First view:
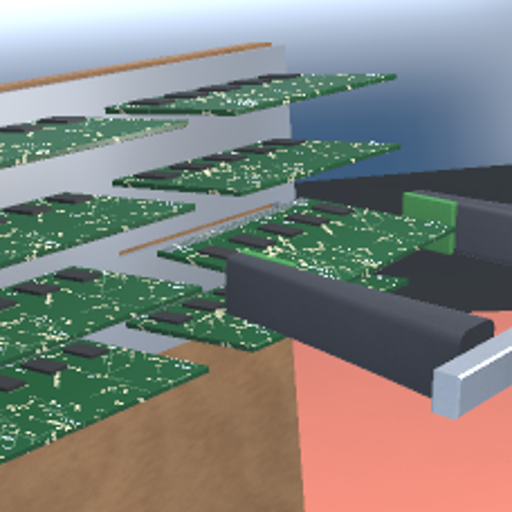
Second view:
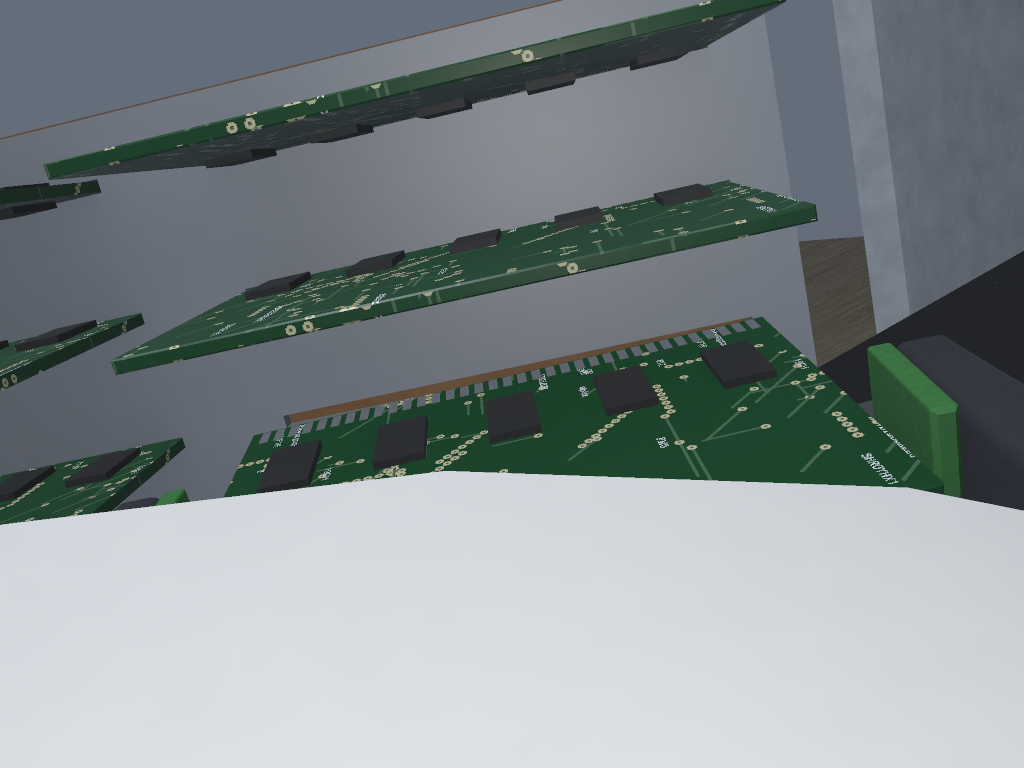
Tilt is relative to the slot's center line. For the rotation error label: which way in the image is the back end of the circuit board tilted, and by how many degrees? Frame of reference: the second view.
Right, 6°

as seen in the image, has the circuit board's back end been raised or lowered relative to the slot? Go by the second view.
it's been lowered.

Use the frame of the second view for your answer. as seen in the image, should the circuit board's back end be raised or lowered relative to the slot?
it should be raised.

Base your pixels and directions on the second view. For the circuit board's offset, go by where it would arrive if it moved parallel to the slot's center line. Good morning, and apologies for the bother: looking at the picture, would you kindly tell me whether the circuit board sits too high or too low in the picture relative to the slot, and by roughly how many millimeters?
Too high, by 1.9 mm
